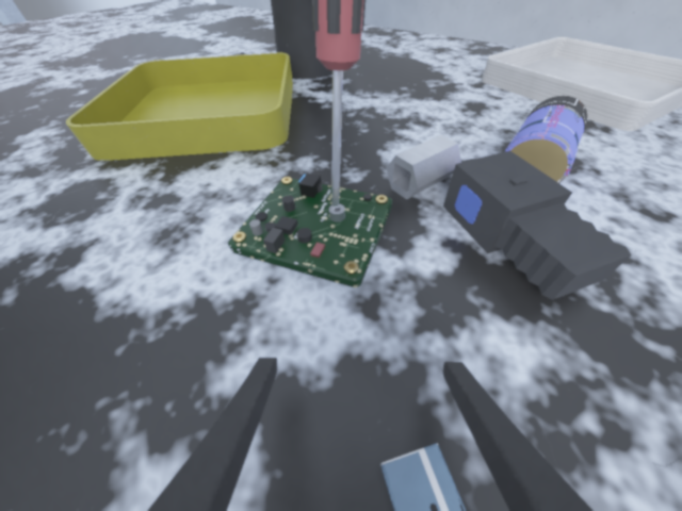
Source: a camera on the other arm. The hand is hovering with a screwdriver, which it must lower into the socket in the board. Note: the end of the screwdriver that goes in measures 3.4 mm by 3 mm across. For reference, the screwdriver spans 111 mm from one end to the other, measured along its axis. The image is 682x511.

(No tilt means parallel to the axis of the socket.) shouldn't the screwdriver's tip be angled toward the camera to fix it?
no
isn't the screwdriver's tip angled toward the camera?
yes
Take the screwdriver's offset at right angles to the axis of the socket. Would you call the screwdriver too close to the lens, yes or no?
Yes
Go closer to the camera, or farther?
Farther.
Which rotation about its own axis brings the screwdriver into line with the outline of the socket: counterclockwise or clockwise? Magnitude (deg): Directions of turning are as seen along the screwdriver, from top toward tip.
Hard to tell from this view: somewhere between 10° clockwise and 47° counterclockwise. I'd look again from closer, or from another side.
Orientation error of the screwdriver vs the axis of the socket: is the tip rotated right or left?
left
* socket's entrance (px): [337, 209]
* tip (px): [335, 205]
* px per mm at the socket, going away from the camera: 1.3
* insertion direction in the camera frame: [0.03, 0.66, 0.75]
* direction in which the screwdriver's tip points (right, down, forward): [-0.03, 0.70, 0.71]
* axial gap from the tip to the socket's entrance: 5 mm
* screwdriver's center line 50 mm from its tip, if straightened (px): [328, 91]
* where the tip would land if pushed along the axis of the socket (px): [335, 213]
